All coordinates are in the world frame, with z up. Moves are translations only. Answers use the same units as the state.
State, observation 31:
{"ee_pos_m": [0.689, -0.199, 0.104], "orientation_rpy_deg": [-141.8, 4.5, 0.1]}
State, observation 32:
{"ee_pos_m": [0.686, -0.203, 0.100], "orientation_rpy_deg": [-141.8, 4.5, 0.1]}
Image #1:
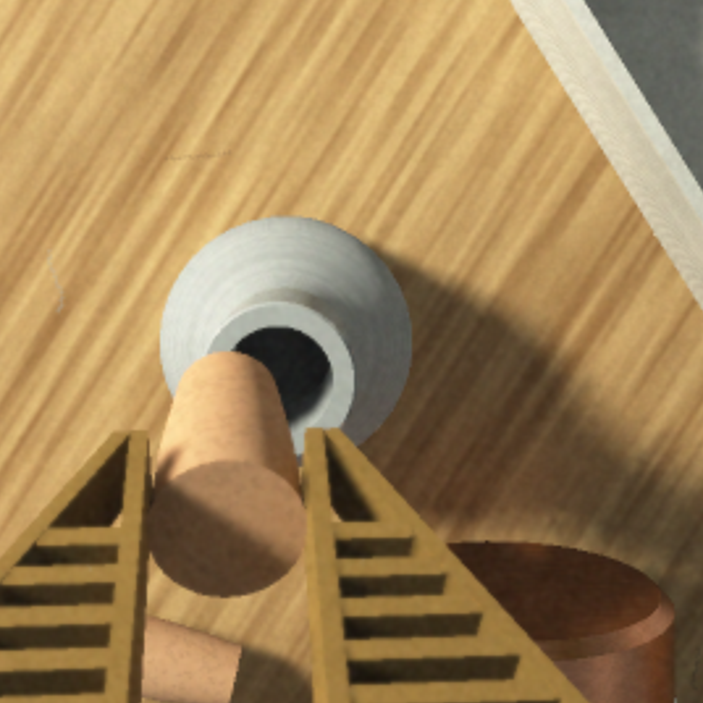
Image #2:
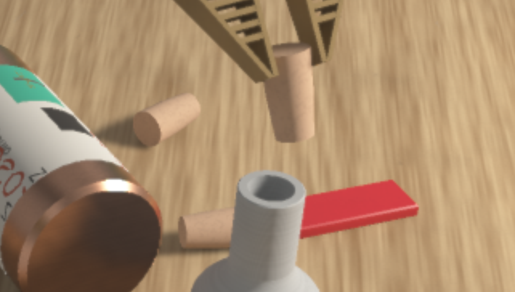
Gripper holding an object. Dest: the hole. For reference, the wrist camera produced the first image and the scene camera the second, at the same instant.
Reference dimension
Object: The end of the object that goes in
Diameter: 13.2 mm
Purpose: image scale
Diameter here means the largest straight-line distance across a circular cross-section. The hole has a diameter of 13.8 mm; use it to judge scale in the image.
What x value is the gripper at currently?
0.686 m
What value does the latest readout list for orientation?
[-141.8, 4.5, 0.1]
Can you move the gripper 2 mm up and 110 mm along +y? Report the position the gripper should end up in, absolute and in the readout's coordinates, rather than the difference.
[0.686, -0.093, 0.102]
